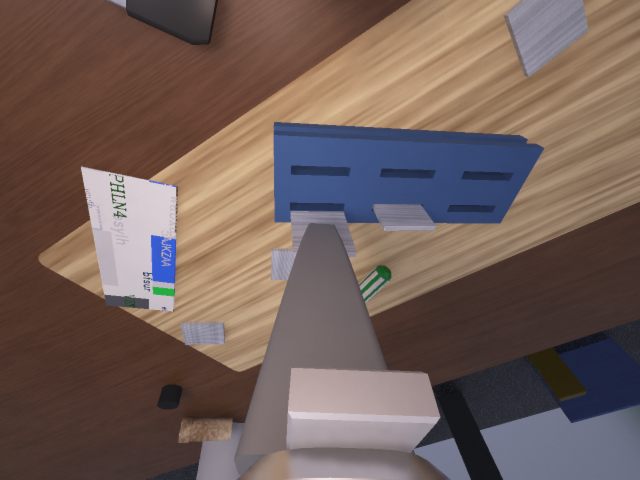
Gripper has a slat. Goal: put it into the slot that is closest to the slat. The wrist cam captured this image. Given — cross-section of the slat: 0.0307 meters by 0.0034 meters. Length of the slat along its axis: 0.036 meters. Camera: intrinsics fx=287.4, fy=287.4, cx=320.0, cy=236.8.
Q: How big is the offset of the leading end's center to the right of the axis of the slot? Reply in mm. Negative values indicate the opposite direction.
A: -0.9

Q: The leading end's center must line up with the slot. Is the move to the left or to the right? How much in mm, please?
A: right, 0.9 mm

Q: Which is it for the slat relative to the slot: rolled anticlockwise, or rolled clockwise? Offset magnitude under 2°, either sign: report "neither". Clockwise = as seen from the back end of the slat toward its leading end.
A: neither

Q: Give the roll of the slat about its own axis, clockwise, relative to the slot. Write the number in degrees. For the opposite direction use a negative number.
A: 0
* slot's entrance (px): [317, 206]
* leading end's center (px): [317, 213]
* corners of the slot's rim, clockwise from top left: [289, 202], [344, 203], [343, 210], [289, 210]
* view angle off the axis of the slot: 33°
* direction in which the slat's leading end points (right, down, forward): [-0.12, -0.62, 0.77]
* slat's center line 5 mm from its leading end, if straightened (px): [318, 218]
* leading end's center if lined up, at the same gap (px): [318, 212]
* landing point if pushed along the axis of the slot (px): [315, 207]
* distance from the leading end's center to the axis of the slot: 0.9 mm
